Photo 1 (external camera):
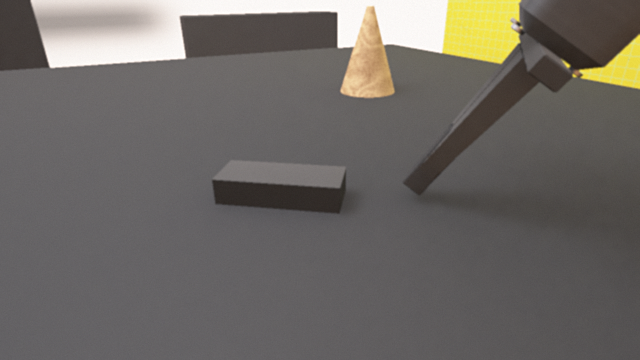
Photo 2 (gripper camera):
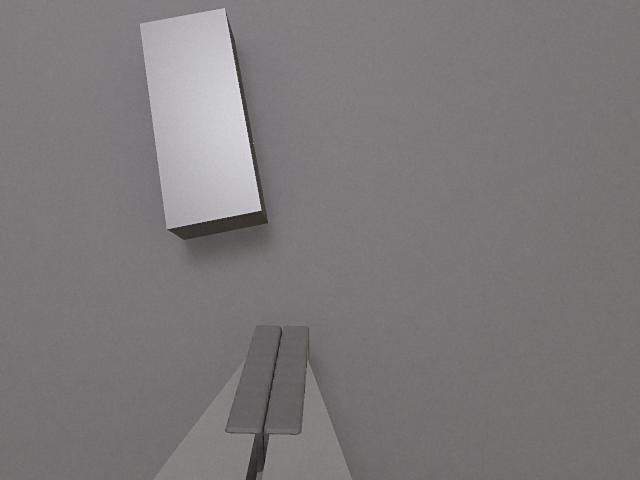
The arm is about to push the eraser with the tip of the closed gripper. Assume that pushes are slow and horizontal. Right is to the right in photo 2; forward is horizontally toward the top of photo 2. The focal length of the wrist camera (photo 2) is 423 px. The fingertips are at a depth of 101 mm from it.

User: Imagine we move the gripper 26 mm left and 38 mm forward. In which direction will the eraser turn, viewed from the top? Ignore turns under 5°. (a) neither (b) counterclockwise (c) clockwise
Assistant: c

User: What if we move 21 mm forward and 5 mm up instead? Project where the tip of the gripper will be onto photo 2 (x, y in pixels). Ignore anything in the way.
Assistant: (282, 253)

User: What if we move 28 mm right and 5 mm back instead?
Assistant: (402, 365)

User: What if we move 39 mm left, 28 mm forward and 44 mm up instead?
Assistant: (0, 160)
